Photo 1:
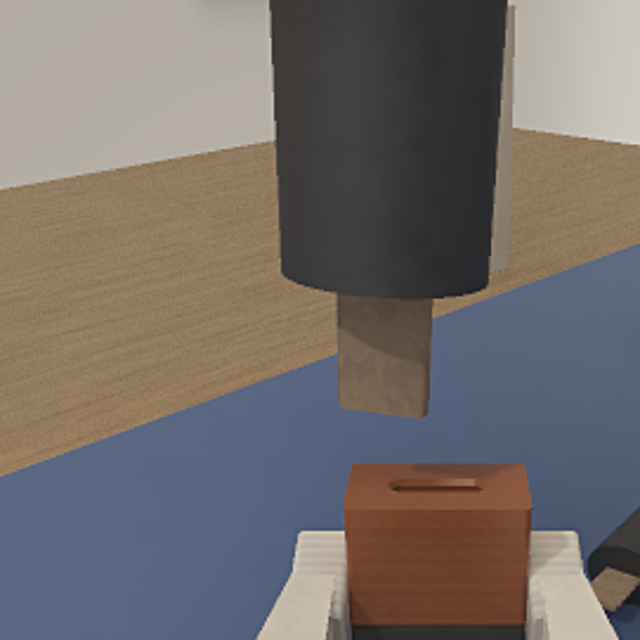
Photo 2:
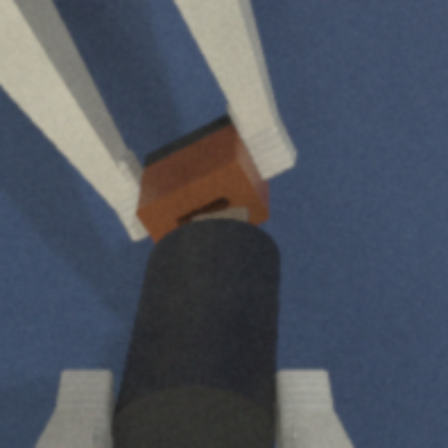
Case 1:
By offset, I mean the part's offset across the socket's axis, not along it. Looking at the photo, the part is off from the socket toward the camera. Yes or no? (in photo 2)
Yes
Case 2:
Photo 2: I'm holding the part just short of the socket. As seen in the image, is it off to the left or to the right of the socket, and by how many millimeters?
To the right, 3.3 mm
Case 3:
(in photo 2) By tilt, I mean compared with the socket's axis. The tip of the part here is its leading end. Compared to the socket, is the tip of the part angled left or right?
Right.
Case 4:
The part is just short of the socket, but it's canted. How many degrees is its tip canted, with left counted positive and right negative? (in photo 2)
-3°
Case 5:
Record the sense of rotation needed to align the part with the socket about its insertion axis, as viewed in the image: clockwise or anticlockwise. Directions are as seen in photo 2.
anticlockwise
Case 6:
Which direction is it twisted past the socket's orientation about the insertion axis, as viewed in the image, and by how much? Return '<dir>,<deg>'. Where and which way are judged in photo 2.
clockwise,13
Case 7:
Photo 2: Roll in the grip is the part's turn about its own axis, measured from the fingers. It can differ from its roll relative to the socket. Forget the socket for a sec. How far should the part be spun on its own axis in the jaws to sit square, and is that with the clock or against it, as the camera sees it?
17 degrees with the clock
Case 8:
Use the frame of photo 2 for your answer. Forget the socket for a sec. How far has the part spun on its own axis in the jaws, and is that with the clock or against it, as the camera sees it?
17 degrees against the clock
